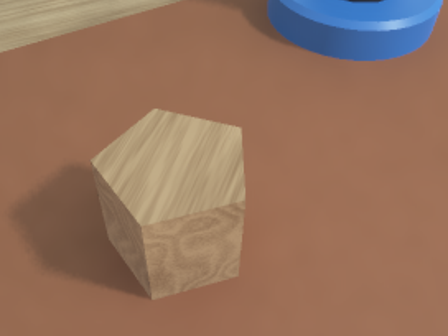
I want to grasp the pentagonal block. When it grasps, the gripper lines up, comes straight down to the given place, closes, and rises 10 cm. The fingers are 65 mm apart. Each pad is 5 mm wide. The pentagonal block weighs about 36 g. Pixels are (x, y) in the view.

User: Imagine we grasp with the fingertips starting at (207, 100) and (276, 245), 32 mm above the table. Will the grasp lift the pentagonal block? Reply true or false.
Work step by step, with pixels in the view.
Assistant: Way in: clear.
The fingers overlap it by 8 mm from their tips.
They only catch its edge, so the first finger pushes it aside.
Answer: false
